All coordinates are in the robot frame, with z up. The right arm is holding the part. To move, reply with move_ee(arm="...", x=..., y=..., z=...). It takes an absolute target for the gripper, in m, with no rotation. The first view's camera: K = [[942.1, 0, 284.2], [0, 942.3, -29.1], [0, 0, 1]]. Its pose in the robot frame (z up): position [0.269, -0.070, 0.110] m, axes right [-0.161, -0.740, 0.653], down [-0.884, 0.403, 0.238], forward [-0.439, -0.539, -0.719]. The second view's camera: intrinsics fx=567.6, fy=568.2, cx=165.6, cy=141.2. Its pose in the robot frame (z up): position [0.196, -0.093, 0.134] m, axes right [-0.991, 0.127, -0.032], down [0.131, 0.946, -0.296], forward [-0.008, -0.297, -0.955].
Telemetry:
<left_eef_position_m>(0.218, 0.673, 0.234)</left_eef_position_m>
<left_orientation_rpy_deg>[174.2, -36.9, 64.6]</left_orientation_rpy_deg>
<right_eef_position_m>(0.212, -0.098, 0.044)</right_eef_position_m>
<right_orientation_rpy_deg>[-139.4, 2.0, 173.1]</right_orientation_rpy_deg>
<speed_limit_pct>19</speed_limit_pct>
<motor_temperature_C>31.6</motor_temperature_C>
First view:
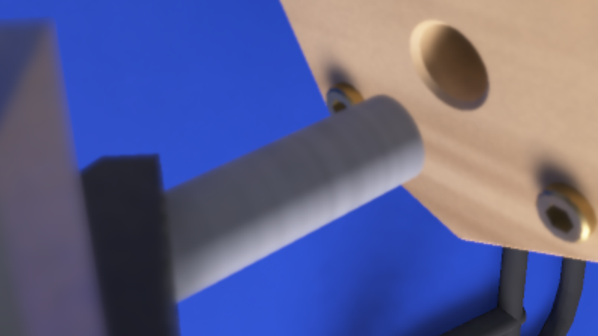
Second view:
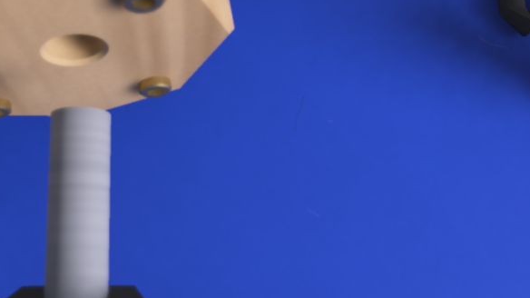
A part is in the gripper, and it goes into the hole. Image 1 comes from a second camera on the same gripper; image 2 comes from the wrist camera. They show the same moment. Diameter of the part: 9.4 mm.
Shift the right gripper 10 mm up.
move_ee(arm="right", x=0.212, y=-0.098, z=0.054)
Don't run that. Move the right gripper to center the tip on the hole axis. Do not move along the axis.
move_ee(arm="right", x=0.213, y=-0.098, z=0.041)
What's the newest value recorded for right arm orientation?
[-139.4, 2.0, 173.1]
